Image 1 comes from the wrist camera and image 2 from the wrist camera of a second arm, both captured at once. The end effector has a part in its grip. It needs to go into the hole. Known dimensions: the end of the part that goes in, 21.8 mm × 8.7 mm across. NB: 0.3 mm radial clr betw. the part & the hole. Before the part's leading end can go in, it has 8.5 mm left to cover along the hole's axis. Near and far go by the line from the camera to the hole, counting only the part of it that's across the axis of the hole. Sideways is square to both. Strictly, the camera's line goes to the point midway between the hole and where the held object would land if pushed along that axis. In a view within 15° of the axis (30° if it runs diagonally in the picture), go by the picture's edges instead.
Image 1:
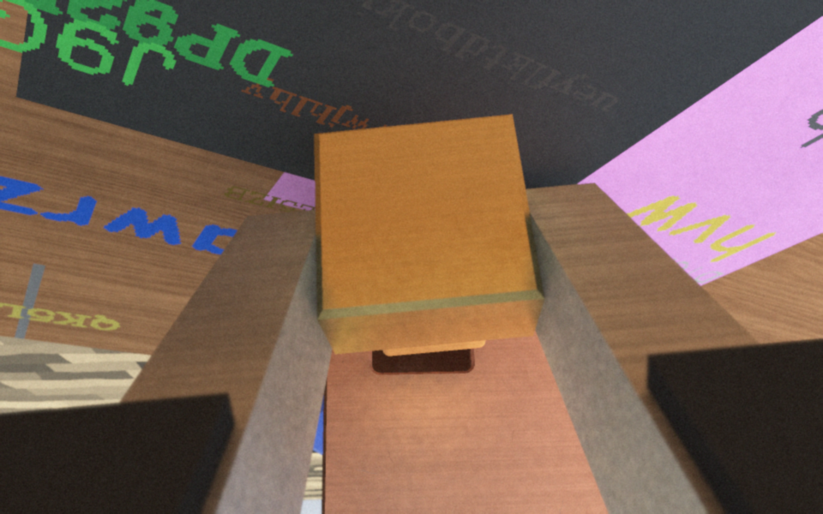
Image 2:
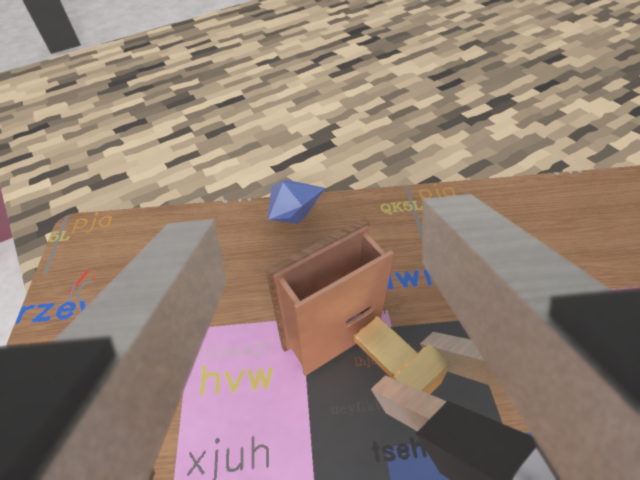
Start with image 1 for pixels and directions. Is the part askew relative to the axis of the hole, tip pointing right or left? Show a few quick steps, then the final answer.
Tip at [432, 334]
50 mm back along its center line: [422, 222]
If it were straight, that would be at [464, 217]
The difference has a component of 39.5 px left
At about 6.72 px/mm, that's 39.5 / 6.72 = 5.9 mm
Its rear end leans asin(5.9 / 50) = 7° that way, so its tip points right
Final answer: right

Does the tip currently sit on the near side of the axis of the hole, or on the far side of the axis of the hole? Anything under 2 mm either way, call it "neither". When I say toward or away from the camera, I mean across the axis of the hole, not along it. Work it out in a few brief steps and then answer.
Image 1: tip at [432, 334], hole at [421, 351]
Image 2: tip at [365, 327], hole at [359, 316]
Let g be the gap along the axis, d the offset away from image 1's camera, and s the offset to the right in image 1
s ≈ 1.4 mm
In image 1 it looks 4.1 mm out along the axis: 0.33 g + 0.94 d - 0.01 s = 4.1
In image 2 it looks 8.0 mm out along the axis: 0.93 g + 0.29 d - 0.22 s = 8.0
Solving: g = 8.5 mm, d = 1.4 mm
Final answer: neither

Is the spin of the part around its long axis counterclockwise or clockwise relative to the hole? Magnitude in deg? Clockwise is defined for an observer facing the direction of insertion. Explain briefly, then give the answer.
Across its tip, its midline runs from [387, 338] to [478, 330]
Matched to the hole, that would run from [387, 336] to [478, 331]
So it's rolled about 2° counterclockwise
Final answer: counterclockwise, 2°

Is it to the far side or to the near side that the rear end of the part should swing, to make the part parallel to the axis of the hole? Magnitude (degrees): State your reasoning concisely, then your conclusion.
Tip at [432, 334]
50 mm back along its center line: [422, 222]
If it were straight, that would be at [464, 217]
The difference has a component of 14.3 px to the near side
At about 5.79 px/mm, that's 14.3 / 5.79 = 2.5 mm
Its rear end leans asin(2.5 / 50) = 3° that way, so its tip points to the far side
Final answer: far side, 3°

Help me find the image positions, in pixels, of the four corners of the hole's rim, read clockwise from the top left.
[371, 332], [469, 331], [472, 370], [372, 372]

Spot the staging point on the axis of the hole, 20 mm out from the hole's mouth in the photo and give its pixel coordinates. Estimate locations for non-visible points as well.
[429, 318]

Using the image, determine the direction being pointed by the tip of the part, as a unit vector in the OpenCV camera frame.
[0.06, 0.43, 0.90]

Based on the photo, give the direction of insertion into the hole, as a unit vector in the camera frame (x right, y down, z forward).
[-0.07, 0.45, 0.89]

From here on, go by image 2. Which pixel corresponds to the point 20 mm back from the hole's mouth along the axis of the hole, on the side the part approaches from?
[378, 338]

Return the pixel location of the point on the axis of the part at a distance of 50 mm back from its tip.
[423, 383]

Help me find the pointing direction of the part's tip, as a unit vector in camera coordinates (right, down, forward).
[-0.64, -0.58, 0.51]

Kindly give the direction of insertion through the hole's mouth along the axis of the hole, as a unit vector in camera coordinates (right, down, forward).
[-0.54, -0.65, 0.54]

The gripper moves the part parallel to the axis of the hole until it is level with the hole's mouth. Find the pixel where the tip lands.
[357, 318]

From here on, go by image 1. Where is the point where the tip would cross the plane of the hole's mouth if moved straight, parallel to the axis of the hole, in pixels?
[429, 347]
